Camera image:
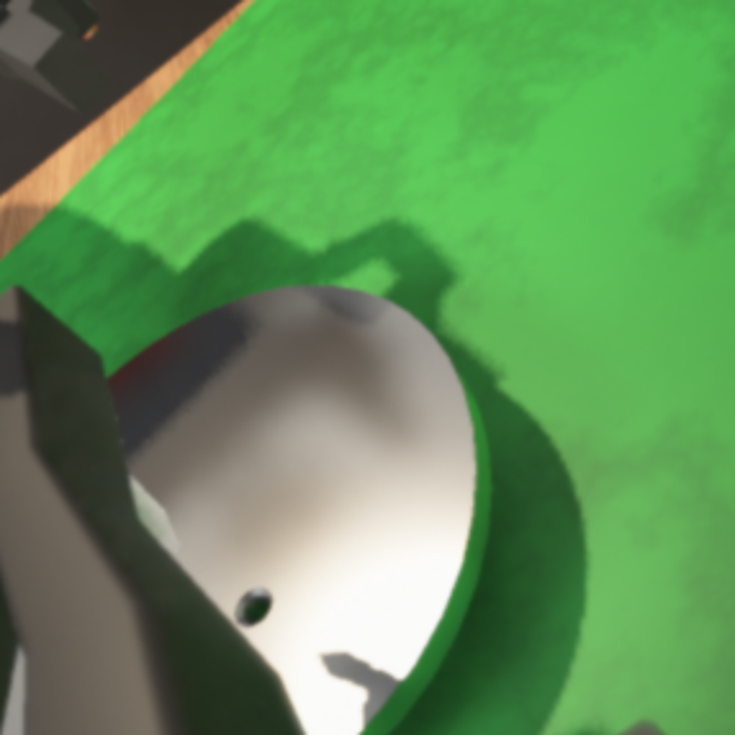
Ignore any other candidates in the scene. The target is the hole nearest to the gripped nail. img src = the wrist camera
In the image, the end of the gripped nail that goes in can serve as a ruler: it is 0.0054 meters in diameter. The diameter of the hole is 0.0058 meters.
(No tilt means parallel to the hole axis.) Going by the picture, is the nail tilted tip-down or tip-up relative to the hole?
tip-down

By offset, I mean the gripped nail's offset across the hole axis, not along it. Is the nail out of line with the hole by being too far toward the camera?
Yes

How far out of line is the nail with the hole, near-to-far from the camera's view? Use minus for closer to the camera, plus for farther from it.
-4.1 mm
